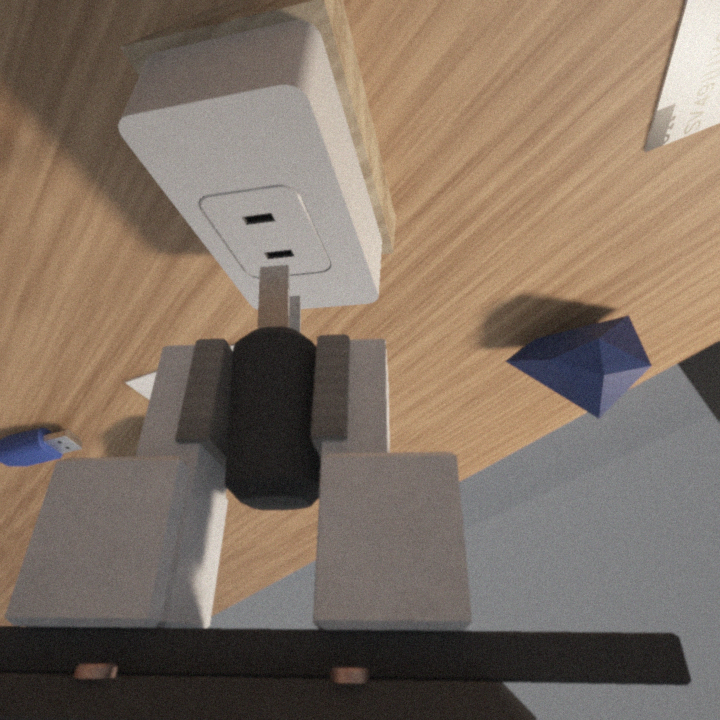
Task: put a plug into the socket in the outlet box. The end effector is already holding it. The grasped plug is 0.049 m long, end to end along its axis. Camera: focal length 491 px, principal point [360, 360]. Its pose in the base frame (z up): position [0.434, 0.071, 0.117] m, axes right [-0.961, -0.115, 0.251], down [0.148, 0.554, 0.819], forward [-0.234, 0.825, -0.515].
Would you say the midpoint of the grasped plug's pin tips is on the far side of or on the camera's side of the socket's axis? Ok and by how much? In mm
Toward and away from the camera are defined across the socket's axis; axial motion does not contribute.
Camera's side, 1.4 mm
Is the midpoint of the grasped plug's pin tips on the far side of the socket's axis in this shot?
No
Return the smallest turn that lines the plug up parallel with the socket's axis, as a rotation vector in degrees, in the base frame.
[2, 7, -2]
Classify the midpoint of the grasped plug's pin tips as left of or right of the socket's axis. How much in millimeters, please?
Right, 4.7 mm
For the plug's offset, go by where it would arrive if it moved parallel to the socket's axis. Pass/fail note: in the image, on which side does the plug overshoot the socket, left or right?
Right
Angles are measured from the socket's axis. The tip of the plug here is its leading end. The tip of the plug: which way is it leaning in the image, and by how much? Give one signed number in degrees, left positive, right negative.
7°
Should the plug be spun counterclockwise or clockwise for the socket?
Counterclockwise
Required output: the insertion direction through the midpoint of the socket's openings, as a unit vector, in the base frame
[-0.30, -0.12, -0.95]
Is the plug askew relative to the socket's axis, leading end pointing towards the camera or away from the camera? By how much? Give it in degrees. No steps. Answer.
Towards, 1°
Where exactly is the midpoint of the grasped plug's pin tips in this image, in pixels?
[281, 282]
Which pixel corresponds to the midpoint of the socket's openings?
[269, 237]
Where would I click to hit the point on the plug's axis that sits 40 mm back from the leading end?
[278, 454]
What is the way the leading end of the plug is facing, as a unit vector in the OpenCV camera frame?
[-0.05, -0.91, 0.41]
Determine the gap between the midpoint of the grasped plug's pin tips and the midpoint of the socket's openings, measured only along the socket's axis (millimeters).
13.2 mm
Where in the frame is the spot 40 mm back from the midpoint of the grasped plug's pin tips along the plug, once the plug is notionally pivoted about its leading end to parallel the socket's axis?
[252, 451]
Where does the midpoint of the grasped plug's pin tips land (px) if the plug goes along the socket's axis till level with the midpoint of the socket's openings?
[289, 238]
